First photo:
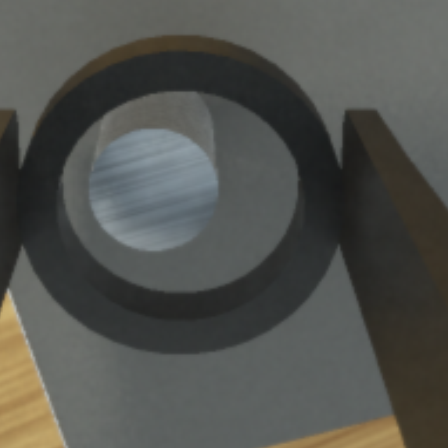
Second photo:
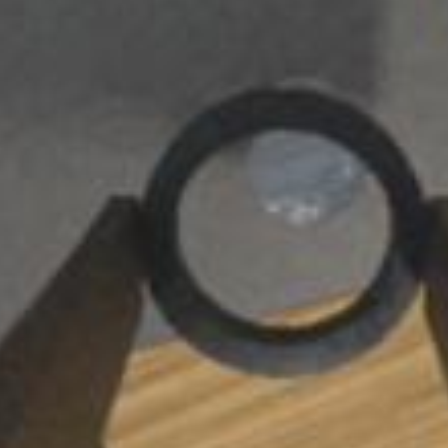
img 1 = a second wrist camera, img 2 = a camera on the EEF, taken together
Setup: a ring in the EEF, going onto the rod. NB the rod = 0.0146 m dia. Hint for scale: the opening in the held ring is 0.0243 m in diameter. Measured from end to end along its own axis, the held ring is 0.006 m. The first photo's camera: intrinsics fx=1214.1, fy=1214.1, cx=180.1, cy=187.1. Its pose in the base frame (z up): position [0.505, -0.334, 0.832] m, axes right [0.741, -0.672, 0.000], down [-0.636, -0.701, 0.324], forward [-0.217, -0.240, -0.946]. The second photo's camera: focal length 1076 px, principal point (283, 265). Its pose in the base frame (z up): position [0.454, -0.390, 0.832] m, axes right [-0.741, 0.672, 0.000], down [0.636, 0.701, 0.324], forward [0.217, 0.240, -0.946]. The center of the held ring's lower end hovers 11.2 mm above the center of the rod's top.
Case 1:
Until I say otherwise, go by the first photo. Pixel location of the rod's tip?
(153, 190)
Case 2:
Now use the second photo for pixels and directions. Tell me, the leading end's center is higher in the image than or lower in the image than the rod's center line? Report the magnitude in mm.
Lower, 4 mm
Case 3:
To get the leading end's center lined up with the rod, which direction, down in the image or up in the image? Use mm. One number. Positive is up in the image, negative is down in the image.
+4
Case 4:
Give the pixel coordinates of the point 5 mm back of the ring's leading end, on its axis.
(283, 238)
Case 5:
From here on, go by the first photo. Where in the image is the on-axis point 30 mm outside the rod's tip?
(146, 300)
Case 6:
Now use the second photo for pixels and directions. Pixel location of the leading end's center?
(283, 226)
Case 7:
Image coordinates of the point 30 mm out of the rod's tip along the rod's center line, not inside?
(315, 240)
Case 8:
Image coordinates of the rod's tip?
(308, 166)
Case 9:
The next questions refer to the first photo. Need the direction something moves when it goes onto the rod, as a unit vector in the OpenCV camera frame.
[0.00, -0.32, 0.95]
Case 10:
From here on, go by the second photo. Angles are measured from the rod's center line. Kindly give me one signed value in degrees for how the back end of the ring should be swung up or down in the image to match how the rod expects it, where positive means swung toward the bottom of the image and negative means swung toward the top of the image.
+2°
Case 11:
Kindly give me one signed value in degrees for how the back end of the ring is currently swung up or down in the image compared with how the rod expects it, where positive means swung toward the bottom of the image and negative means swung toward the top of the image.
-2°
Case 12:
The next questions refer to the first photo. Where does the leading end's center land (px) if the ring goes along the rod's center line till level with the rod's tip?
(180, 154)
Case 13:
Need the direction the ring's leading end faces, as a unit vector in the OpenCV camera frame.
[0.00, -0.36, 0.93]
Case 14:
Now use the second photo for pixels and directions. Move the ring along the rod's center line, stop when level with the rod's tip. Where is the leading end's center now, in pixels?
(283, 200)
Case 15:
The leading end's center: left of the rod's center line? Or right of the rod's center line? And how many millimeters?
Left, 3 mm
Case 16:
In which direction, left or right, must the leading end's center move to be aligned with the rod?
Right
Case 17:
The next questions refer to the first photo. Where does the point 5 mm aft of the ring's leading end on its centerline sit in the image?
(180, 204)
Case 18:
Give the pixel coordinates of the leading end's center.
(180, 186)
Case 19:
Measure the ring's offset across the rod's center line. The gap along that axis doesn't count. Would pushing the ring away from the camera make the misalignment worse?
No
